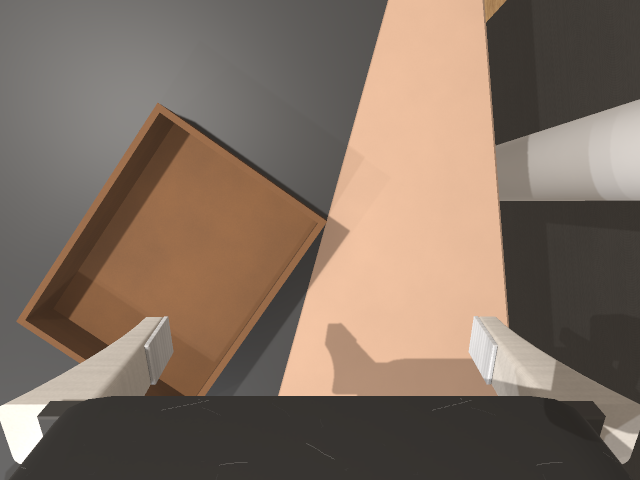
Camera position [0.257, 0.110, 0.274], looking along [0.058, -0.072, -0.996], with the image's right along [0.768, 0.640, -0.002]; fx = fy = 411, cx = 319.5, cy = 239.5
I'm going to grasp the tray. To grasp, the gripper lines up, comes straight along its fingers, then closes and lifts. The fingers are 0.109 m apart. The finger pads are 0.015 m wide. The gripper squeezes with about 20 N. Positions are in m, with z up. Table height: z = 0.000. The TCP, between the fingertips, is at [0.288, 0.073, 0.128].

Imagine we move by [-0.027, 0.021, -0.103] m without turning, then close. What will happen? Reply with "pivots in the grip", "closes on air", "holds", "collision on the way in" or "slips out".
holds

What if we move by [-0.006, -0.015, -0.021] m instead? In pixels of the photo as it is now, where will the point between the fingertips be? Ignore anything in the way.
[286, 335]

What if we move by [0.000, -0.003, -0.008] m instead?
[316, 332]

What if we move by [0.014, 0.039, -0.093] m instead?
[382, 248]

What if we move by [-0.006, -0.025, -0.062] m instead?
[281, 324]
